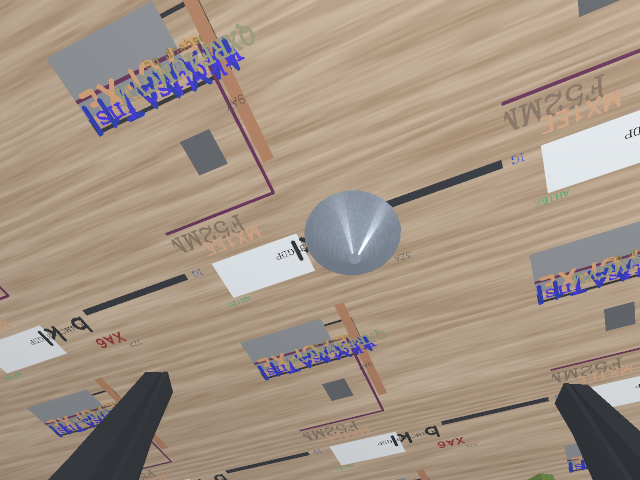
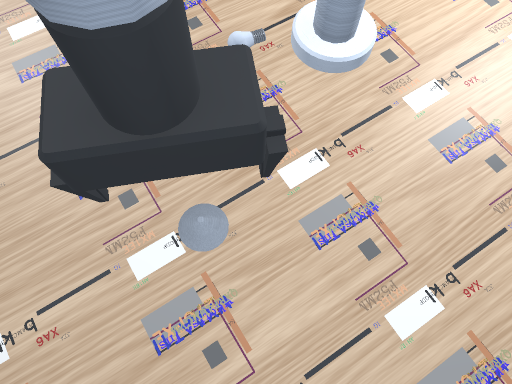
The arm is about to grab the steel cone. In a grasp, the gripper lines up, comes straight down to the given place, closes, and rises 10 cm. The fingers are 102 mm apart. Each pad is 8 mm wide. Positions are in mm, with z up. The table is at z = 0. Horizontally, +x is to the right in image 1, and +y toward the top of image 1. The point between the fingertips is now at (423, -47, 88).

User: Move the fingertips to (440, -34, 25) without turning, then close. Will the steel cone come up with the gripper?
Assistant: No

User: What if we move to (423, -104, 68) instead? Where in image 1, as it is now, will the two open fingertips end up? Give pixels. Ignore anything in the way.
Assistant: (218, 441) and (485, 450)

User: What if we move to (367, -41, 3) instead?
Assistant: (114, 218) and (339, 223)

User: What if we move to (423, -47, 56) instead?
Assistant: (205, 305) and (510, 313)

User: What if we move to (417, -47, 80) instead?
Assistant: (158, 358) and (520, 369)
